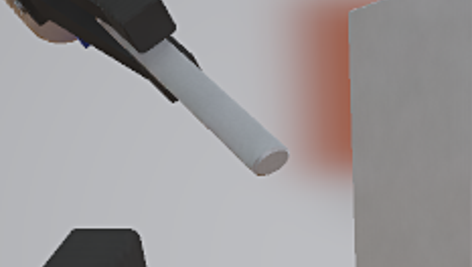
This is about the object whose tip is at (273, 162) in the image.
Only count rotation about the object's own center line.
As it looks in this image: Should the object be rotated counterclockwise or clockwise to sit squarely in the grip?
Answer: Counterclockwise
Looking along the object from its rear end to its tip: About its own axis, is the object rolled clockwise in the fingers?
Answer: No
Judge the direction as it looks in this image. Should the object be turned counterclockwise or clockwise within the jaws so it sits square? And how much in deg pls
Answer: Counterclockwise, 17°
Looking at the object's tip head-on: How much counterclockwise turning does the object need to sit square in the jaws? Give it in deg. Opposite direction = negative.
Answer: 17
